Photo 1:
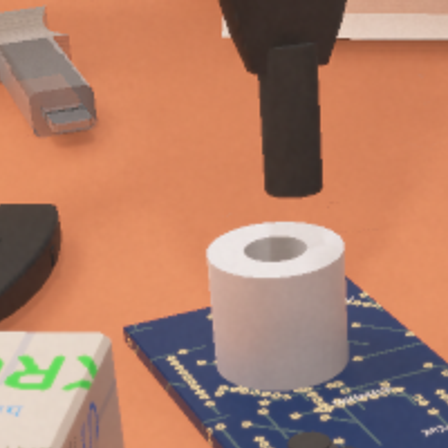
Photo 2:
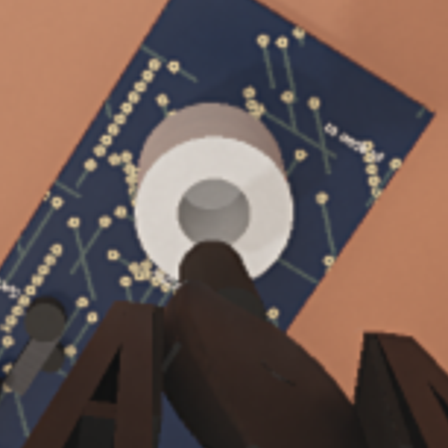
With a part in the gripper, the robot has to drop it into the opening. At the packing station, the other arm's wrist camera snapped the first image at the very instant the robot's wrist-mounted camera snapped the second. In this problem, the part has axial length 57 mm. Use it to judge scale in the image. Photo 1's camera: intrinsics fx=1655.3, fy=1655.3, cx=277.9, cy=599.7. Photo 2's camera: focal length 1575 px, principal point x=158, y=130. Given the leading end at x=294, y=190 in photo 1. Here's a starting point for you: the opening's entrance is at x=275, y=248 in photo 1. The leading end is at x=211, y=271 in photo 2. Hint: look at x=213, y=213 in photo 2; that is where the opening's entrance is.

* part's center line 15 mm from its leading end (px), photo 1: x=287, y=69
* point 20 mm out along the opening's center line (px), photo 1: x=266, y=98
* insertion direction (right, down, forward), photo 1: [0.06, 0.82, 0.57]
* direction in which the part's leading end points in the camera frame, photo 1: [0.06, 0.87, 0.49]
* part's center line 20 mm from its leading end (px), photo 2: x=233, y=329
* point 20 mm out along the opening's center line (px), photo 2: x=218, y=273
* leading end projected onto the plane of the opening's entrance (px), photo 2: x=209, y=245
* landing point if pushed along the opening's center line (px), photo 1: x=297, y=255

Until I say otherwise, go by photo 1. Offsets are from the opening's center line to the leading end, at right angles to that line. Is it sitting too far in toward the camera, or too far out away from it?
Too far in toward the camera

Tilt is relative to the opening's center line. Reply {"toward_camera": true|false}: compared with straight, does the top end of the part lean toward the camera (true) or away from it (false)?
{"toward_camera": false}

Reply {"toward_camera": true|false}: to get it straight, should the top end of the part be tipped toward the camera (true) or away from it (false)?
{"toward_camera": true}

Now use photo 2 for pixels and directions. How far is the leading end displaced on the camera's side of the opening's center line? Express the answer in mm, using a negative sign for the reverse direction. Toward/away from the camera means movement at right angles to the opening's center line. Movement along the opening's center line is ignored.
-3.8

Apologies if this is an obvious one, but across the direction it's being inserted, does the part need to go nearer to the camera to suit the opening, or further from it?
nearer
